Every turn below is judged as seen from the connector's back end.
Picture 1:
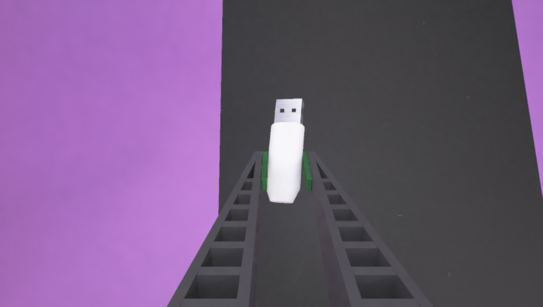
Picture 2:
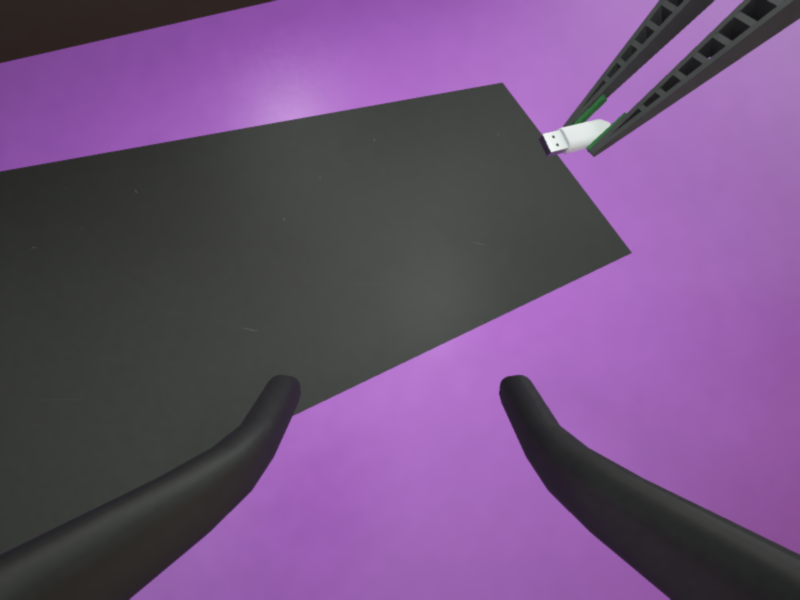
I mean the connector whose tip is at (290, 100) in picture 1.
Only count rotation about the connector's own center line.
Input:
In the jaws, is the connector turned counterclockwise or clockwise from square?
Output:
counterclockwise
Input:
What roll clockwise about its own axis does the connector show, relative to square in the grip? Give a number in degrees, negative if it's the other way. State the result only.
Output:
-15
